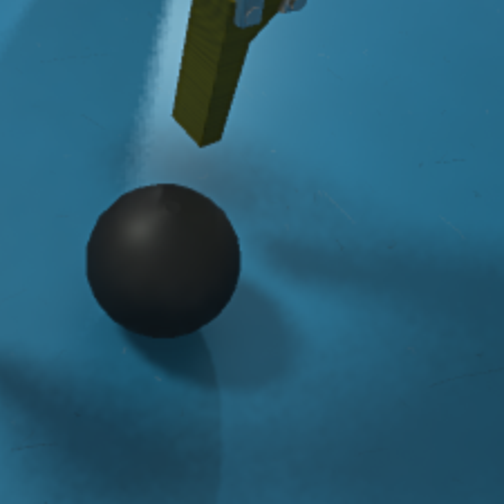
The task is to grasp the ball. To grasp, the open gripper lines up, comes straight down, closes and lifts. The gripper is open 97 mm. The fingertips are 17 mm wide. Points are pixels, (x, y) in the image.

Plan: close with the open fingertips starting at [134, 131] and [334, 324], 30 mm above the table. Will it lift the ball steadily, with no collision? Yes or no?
No
